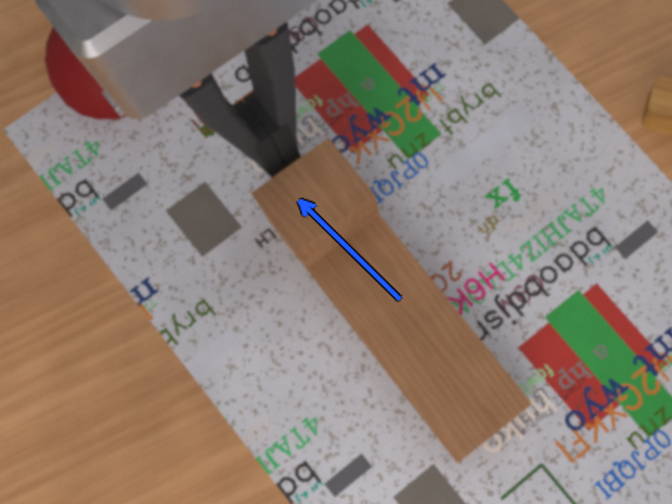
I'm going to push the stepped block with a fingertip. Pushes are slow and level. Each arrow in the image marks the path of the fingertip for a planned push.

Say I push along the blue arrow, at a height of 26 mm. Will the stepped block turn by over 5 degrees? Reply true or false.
false
